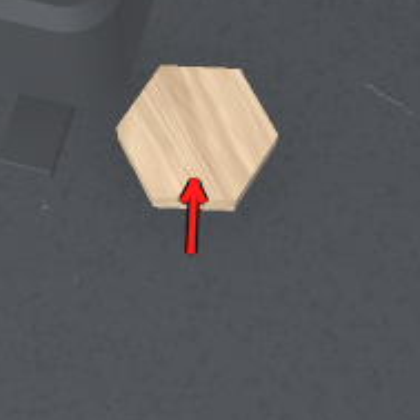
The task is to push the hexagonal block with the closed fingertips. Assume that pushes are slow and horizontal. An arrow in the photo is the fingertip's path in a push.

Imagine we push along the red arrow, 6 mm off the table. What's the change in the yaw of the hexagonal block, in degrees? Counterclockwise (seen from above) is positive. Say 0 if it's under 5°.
0
